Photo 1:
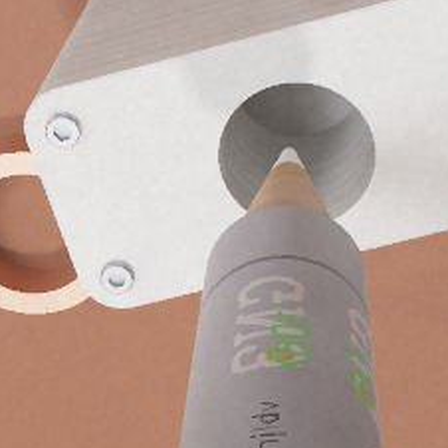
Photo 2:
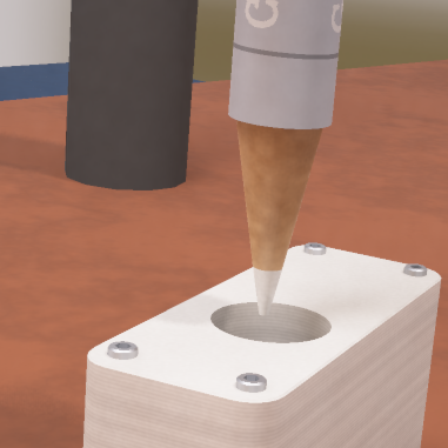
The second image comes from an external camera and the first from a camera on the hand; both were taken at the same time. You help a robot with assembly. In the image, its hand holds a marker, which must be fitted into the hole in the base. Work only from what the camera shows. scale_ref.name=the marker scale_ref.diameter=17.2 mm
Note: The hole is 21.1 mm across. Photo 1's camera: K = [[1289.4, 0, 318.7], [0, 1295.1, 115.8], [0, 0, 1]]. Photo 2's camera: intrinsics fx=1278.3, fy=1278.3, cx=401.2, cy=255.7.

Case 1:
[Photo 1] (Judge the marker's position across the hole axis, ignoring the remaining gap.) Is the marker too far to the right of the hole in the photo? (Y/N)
N
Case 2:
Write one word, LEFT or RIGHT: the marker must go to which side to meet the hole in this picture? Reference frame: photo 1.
RIGHT
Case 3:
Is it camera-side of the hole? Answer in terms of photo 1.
Yes.
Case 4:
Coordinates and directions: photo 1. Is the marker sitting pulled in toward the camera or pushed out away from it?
Pulled in toward the camera, 1.0 mm.
